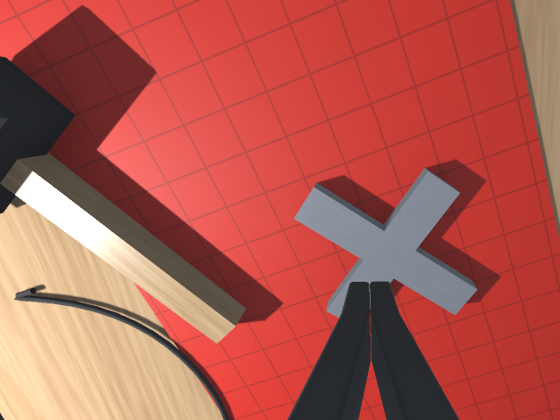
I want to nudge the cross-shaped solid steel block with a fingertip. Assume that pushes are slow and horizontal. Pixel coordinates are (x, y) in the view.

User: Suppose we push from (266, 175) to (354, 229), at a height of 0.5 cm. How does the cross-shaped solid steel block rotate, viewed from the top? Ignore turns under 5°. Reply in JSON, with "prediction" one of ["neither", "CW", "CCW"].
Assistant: {"prediction": "neither"}
